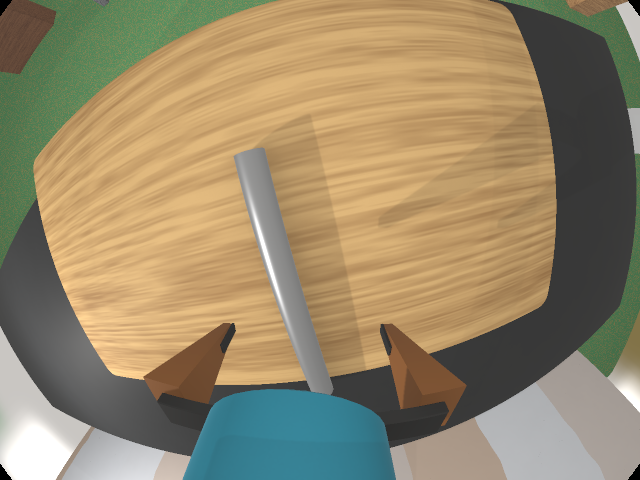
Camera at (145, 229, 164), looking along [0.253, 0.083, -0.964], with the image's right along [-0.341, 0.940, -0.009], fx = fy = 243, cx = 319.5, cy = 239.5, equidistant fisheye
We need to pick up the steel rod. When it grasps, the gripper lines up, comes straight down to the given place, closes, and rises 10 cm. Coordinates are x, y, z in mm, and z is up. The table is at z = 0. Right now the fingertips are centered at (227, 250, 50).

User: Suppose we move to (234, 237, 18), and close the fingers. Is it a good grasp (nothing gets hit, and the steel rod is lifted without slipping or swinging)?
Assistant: No.

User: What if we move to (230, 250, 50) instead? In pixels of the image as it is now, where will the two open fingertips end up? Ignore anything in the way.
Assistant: (235, 329) and (378, 330)

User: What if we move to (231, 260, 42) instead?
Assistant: (253, 329) and (388, 328)

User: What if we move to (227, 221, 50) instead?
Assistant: (192, 309) and (334, 315)

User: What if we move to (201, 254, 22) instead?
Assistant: (262, 273) and (393, 272)

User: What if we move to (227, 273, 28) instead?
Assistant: (278, 319) and (403, 316)

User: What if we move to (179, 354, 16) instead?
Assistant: (411, 286) and (500, 278)
